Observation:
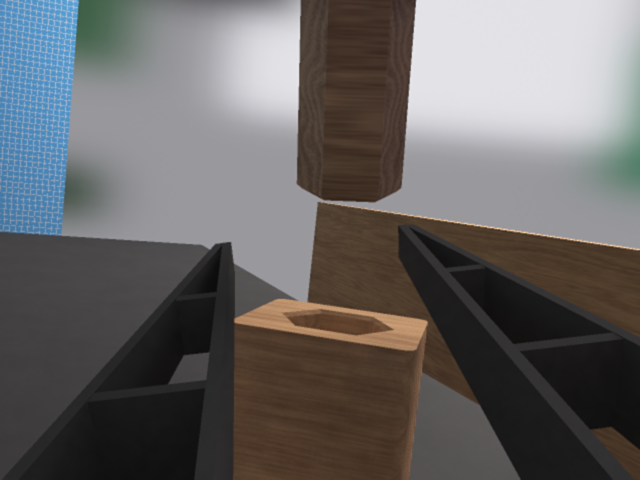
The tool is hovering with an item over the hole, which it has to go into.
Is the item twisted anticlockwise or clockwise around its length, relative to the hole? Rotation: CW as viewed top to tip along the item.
Anticlockwise
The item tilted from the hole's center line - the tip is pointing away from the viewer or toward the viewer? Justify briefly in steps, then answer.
If it were straight, the item would be seen about 90° from end-on
It's seen about 75° from end-on
Its top leans 90 - 75 = 15° toward the viewer, so its tip points away from the viewer
=> Away
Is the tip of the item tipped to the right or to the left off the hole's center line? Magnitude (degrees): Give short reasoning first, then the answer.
Tip at (348,190)
30 mm back along its center line: (355,65)
If it were straight, that would be at (362,67)
The difference has a component of 7.0 px to the left
At about 4.19 px/mm, that's 7.0 / 4.19 = 1.7 mm
Its top leans asin(1.7 / 30) = 3° that way, so its tip points to the right
=> Right, 3°
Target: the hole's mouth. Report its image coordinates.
(336,321)
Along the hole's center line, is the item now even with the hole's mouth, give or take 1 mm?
No
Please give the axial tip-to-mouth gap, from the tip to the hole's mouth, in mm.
32.7 mm
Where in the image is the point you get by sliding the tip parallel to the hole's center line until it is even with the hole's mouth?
(334,319)
